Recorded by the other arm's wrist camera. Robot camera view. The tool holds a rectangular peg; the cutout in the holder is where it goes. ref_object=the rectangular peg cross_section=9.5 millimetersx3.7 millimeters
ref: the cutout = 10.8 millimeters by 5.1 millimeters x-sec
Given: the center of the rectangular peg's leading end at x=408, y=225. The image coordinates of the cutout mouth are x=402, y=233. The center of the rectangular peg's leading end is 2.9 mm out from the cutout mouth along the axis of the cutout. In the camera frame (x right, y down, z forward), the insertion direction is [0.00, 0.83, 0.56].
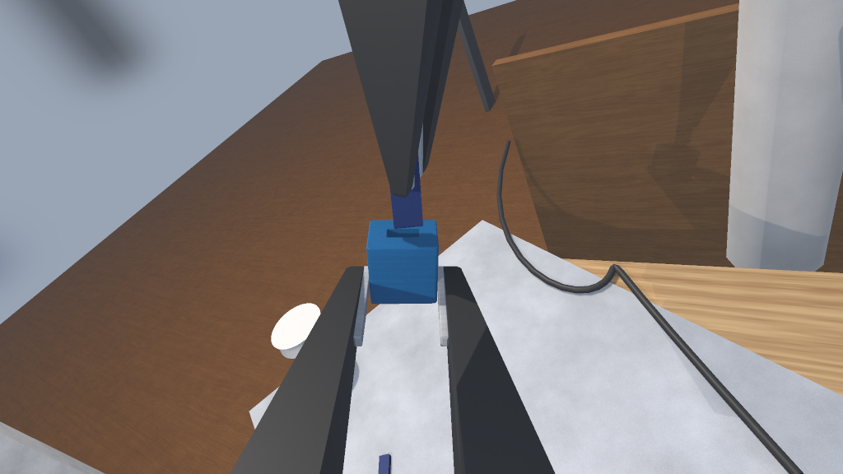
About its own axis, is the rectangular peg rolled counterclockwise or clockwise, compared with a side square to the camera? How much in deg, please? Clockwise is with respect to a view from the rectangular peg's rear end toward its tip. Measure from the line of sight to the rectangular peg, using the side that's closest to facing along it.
Counterclockwise, 1°
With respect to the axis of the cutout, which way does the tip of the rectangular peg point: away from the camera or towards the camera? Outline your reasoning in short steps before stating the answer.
Tip at x=408, y=225
10 mm back along its center line: x=406, y=197
If it were straight, that would be at x=408, y=198
The difference has a component of 1.9 px away from the camera
At about 1.54 px/mm, that's 1.9 / 1.54 = 1.2 mm
Its rear end leans asin(1.2 / 10) = 7° that way, so its tip points towards the camera
=> Towards
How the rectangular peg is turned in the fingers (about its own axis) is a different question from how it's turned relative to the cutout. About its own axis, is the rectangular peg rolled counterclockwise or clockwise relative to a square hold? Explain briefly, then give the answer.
Across its tip, its midline runs from x=395, y=226 to x=421, y=224
Square in the fingers, that would run from x=396, y=224 to x=420, y=226
So it's rolled about 22° counterclockwise
=> Counterclockwise
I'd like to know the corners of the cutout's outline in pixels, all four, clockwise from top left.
x=386, y=229, x=418, y=228, x=419, y=237, x=386, y=237
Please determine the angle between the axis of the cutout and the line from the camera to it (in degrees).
56°
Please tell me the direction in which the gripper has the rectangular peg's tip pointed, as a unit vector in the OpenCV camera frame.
[0.07, 0.89, 0.46]
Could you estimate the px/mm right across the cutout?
3.0
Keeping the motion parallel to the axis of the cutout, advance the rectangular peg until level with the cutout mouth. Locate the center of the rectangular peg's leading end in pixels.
x=408, y=233
